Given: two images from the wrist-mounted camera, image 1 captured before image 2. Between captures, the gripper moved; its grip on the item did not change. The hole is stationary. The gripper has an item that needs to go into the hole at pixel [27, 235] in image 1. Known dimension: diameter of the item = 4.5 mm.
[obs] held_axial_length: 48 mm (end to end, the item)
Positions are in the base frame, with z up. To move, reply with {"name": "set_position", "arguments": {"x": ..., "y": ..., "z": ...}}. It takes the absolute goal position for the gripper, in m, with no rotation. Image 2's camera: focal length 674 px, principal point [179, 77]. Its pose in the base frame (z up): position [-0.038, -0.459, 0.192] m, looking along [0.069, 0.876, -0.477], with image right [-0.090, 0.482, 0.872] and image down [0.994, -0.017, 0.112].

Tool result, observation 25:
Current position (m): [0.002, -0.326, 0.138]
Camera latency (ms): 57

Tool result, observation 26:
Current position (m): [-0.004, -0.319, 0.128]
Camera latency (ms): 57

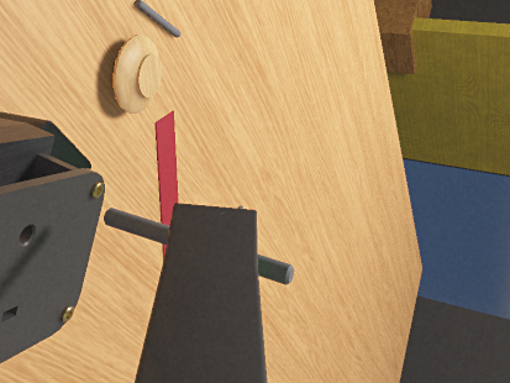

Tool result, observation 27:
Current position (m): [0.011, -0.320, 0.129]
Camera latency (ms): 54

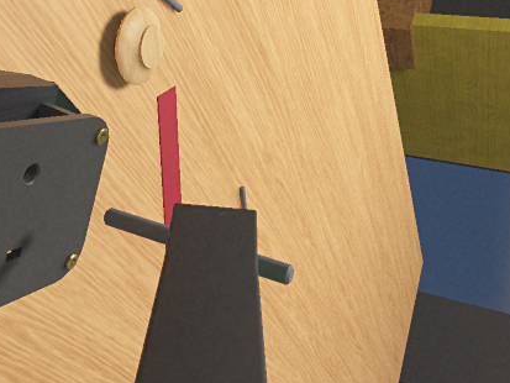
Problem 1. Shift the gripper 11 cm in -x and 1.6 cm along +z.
{"name": "set_position", "arguments": {"x": -0.099, "y": -0.320, "z": 0.145}}

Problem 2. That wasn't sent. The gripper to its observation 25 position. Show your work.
Now at [0.011, -0.320, 0.129]
Move by [-0.009, -0.006, 0.009]
x: 0.011 - 0.009 = 0.002
y: -0.320 - 0.006 = -0.326
z: 0.129 + 0.009 = 0.138
Answer: {"name": "set_position", "arguments": {"x": 0.002, "y": -0.326, "z": 0.138}}
